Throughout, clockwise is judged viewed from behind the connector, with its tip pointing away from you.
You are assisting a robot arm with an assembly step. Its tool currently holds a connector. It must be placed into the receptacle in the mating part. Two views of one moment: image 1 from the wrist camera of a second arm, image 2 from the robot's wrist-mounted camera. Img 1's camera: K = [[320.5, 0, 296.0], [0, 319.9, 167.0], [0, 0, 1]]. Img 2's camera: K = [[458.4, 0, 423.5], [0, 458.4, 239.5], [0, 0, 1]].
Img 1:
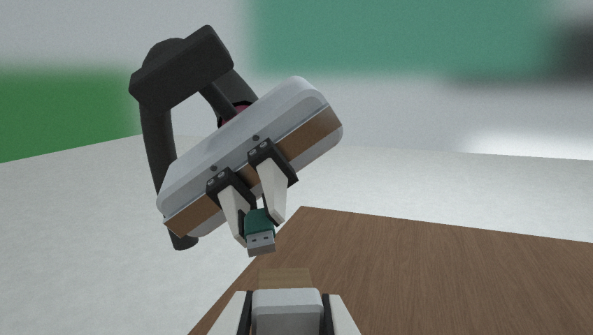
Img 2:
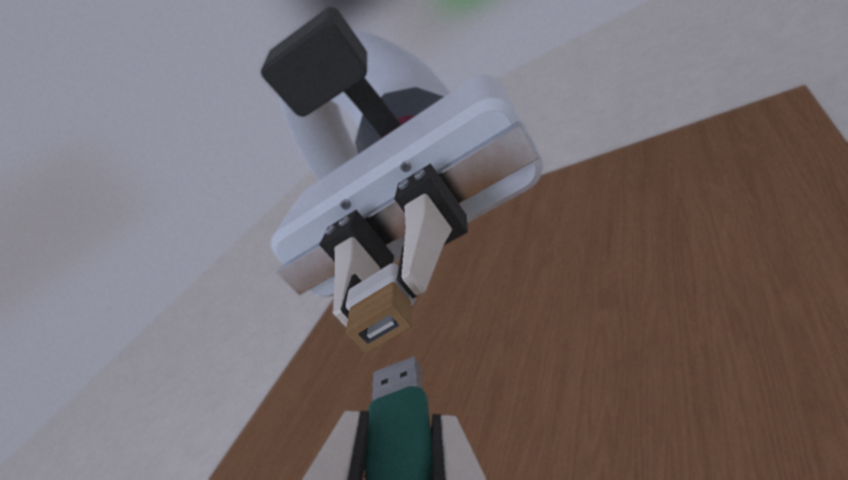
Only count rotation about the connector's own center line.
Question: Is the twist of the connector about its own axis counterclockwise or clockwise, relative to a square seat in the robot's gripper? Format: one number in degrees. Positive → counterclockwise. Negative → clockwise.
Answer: 26
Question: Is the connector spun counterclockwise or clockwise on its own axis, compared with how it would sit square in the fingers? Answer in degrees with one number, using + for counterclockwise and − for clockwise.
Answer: 26
